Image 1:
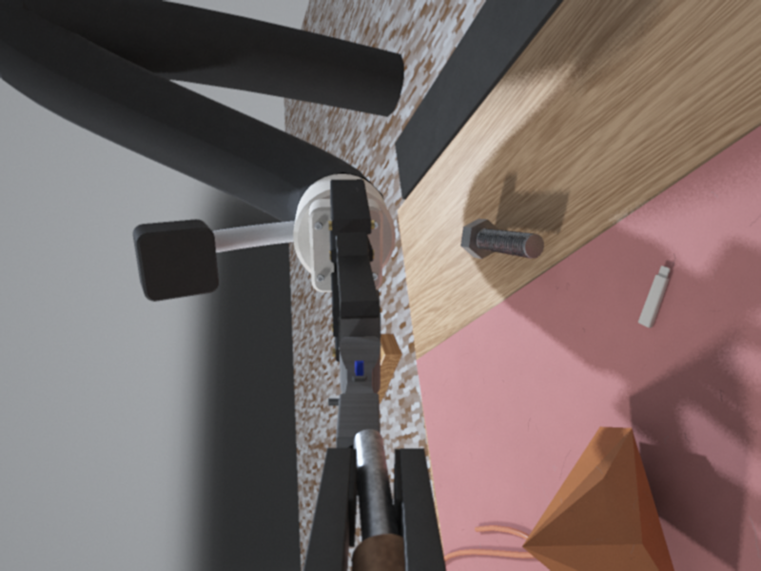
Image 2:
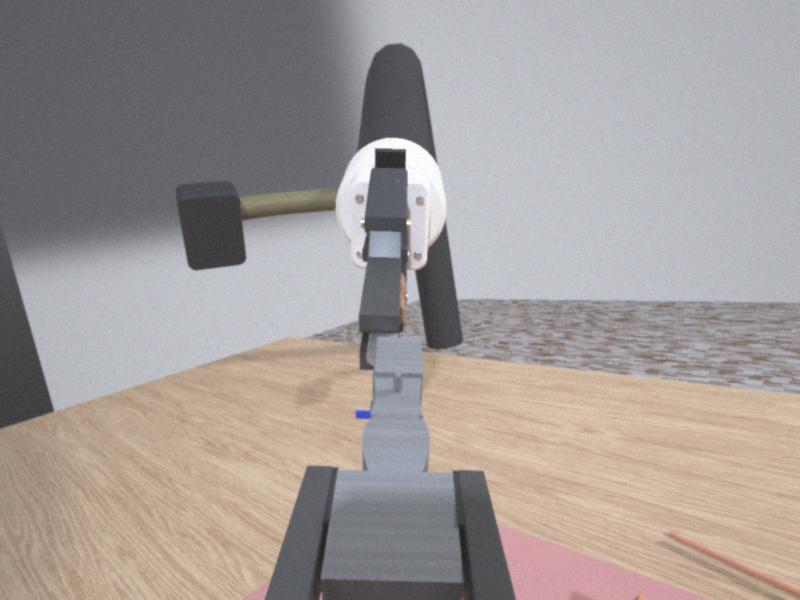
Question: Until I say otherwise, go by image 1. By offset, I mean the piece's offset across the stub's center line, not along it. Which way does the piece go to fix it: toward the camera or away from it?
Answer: Toward the camera, 5.7 mm.

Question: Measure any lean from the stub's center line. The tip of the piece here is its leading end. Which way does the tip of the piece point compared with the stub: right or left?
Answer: Left

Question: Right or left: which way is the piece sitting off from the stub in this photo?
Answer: left

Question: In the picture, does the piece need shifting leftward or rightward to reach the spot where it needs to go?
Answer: It needs shifting rightward.

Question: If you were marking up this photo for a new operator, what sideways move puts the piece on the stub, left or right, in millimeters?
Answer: Right, 3.3 mm
